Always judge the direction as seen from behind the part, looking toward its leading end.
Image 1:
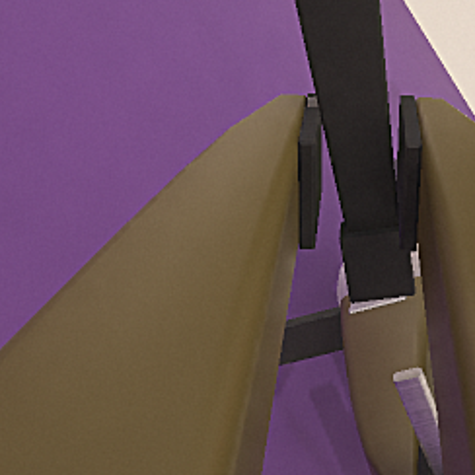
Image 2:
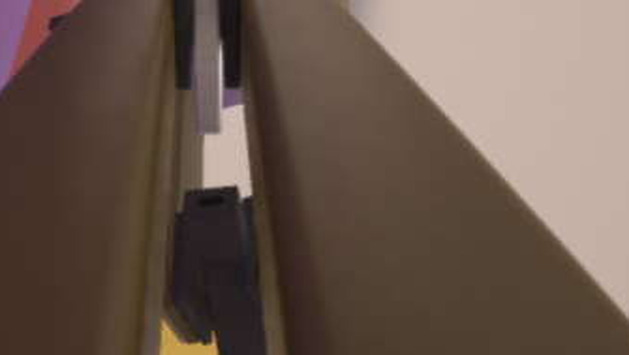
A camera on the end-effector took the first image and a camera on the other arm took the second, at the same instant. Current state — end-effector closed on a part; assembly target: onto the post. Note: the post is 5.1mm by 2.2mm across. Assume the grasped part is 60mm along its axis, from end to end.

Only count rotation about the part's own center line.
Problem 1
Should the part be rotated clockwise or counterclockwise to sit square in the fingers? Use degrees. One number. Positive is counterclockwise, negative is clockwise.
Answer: 1
